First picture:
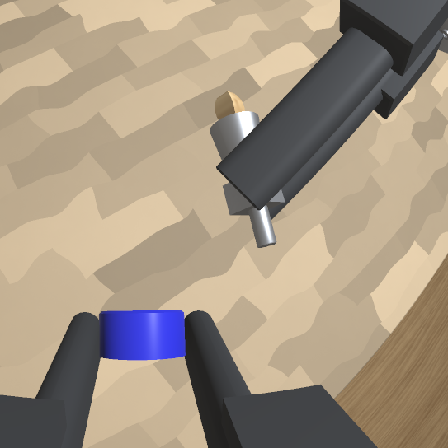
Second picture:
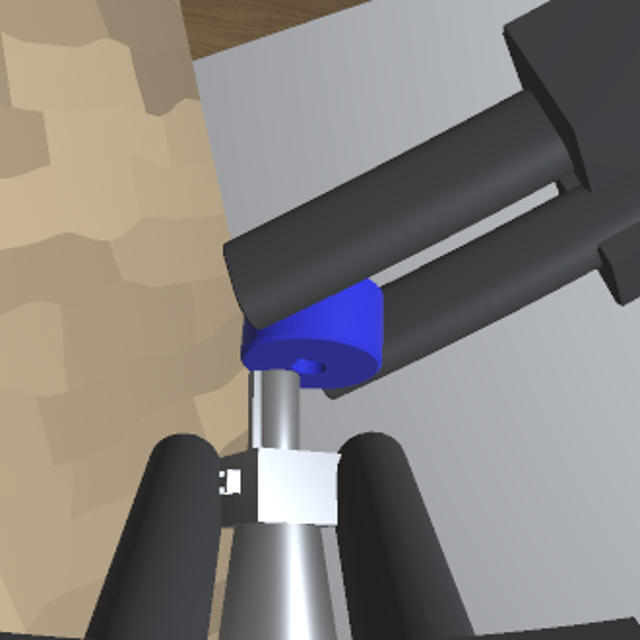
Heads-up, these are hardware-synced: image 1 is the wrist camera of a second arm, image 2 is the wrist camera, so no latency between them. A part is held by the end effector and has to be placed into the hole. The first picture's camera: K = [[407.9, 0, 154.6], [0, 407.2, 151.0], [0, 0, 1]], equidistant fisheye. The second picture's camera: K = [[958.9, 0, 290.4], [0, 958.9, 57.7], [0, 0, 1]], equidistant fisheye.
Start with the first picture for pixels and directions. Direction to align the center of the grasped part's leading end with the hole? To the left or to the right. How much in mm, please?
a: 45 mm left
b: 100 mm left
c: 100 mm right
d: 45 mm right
a

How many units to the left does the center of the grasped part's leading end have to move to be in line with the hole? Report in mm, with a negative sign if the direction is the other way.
+45

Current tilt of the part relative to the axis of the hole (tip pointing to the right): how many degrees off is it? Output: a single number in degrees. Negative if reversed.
+9

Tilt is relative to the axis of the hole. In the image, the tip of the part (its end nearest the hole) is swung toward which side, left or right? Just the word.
right

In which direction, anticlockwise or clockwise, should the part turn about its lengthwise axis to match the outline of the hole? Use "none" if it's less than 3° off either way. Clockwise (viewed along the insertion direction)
clockwise

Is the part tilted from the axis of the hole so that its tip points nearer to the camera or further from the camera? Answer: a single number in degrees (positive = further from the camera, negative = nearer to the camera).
+2

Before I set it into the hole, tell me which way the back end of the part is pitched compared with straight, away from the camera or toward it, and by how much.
Toward the camera by 2°

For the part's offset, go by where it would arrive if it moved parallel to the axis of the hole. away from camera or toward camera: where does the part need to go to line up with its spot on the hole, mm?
away from camera, 7 mm

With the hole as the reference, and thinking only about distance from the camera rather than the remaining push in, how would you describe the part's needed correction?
Further from the camera
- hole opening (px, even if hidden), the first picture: [138, 311]
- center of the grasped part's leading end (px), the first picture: [267, 245]
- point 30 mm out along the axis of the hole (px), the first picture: [137, 229]
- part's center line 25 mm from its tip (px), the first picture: [249, 177]
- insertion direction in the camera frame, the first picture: [0.02, 0.92, -0.40]
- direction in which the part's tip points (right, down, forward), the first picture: [0.18, 0.90, -0.39]
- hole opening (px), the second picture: [309, 367]
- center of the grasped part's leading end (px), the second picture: [277, 374]
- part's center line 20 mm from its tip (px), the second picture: [277, 499]
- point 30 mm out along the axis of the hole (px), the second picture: [300, 505]
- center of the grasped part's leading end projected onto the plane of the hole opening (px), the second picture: [285, 263]
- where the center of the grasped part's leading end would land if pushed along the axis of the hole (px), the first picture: [271, 303]
